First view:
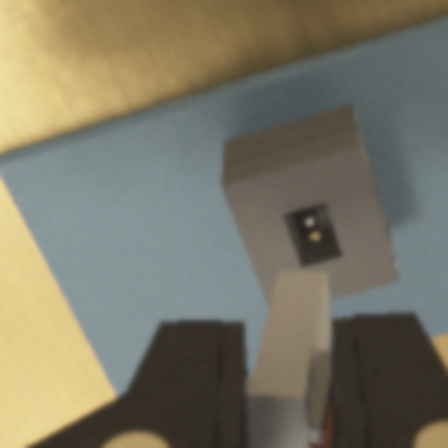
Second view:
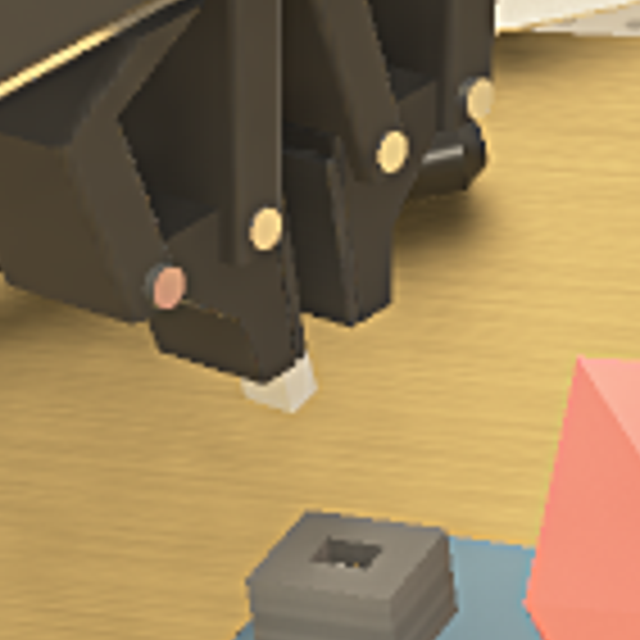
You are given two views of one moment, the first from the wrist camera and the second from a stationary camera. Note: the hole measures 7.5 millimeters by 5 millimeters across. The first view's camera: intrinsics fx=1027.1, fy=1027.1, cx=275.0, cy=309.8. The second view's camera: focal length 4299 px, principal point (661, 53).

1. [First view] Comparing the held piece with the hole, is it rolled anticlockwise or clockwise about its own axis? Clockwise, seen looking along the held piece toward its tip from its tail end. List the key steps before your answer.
Across its tip, its midline runs from (282, 298) to (329, 300)
Matched to the hole, that would run from (283, 303) to (328, 296)
So it's rolled about 14° clockwise
Answer: clockwise
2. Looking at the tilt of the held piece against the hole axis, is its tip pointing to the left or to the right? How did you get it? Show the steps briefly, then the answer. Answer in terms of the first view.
Tip at (305, 299)
10 mm back along its center line: (290, 370)
If it were straight, that would be at (309, 366)
The difference has a component of 19.5 px to the left
At about 11.59 px/mm, that's 19.5 / 11.59 = 1.7 mm
Its tail end leans asin(1.7 / 10) = 10° that way, so its tip points to the right
Answer: right
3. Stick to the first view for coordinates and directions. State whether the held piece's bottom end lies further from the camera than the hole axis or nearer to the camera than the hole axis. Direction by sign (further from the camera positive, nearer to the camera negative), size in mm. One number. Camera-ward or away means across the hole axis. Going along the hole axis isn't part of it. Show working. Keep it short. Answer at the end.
The first view: tip at (305, 299), hole at (313, 235)
The second view: tip at (281, 395), hole at (346, 553)
Let g be the gap along the axis, d the offset away from the first view's camera, and s the offset to the right in the first view
s ≈ -1.2 mm
In the first view it looks 5.9 mm out along the axis: 0.52 g + 0.85 d + 0.01 s = 5.9
In the second view it looks 18.7 mm out along the axis: 0.86 g - 0.35 d + 0.37 s = 18.7
Solving: g = 20.1 mm, d = -5.3 mm
Answer: -5.3
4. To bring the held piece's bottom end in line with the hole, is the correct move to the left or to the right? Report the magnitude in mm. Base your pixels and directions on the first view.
1.2 mm right
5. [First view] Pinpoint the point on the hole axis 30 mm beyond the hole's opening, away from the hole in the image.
(326, 411)
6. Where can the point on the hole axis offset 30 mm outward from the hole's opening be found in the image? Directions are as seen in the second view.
(313, 324)
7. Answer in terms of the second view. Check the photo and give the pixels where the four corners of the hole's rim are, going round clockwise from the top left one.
(327, 538), (385, 546), (366, 569), (307, 561)
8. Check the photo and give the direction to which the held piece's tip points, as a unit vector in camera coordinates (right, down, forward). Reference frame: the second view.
[0.15, 0.82, 0.55]
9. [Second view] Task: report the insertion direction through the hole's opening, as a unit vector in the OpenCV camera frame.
[0.09, 0.90, 0.42]
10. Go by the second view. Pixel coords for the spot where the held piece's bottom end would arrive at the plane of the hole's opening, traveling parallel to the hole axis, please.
(304, 547)
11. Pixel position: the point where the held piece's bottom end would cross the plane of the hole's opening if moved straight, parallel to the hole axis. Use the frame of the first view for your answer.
(299, 195)
